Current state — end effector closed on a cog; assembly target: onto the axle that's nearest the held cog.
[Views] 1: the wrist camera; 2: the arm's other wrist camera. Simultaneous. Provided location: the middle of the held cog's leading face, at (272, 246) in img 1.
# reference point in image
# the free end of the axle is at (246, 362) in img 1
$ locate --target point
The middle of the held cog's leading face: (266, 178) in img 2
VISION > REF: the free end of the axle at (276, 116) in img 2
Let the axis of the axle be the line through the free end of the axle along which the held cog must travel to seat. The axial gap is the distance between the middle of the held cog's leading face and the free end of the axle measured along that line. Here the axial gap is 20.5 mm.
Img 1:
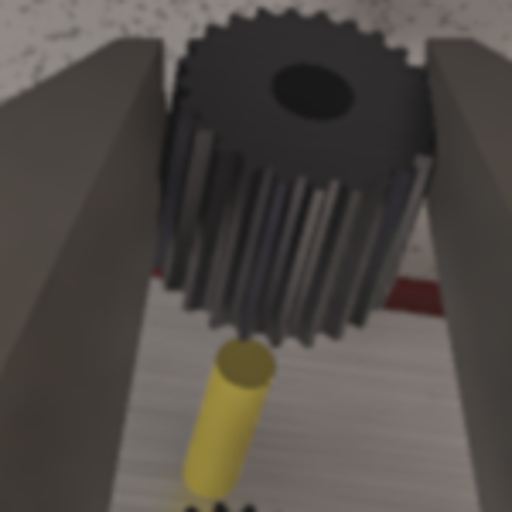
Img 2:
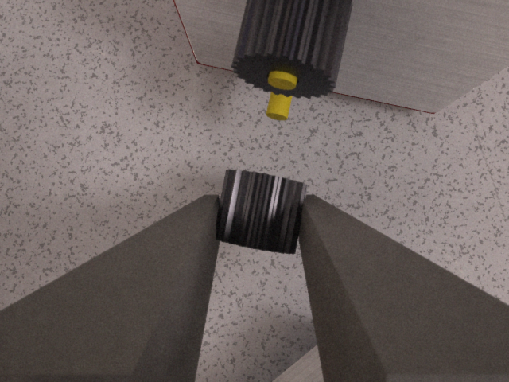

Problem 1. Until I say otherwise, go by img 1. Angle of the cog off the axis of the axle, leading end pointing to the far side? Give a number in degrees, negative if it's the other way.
-1

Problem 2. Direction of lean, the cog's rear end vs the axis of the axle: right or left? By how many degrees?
2° left

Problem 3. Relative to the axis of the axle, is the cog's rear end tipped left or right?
left
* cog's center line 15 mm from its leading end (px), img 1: (299, 144)
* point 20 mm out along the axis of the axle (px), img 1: (281, 250)
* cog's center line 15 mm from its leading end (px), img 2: (258, 224)
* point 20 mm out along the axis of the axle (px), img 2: (263, 176)
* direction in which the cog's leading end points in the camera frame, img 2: [0.19, -0.98, 0.06]
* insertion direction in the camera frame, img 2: [0.21, -0.97, 0.09]
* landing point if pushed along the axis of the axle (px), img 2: (280, 117)
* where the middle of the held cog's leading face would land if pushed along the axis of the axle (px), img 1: (236, 361)
